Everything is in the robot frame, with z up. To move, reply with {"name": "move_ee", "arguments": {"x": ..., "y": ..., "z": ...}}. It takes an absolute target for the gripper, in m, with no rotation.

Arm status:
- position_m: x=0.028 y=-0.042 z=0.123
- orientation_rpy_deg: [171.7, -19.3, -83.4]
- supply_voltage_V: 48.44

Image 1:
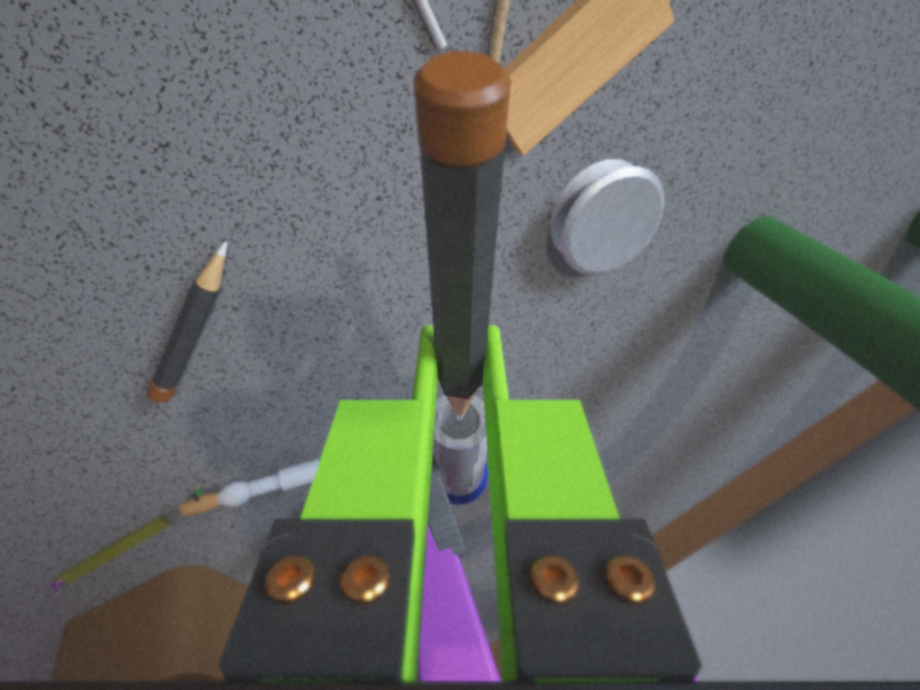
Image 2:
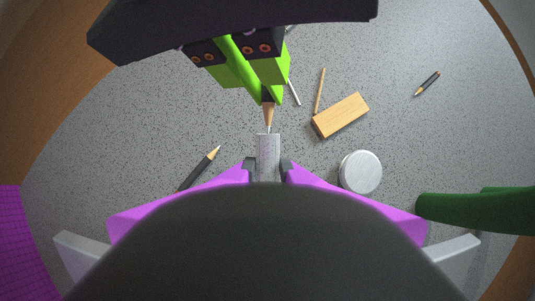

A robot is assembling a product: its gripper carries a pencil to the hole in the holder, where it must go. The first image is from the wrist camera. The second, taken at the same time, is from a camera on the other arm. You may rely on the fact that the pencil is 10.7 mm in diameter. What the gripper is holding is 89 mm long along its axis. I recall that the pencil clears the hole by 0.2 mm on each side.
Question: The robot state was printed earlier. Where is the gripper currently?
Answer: x=0.028 y=-0.042 z=0.123
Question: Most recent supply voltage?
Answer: 48.44 V
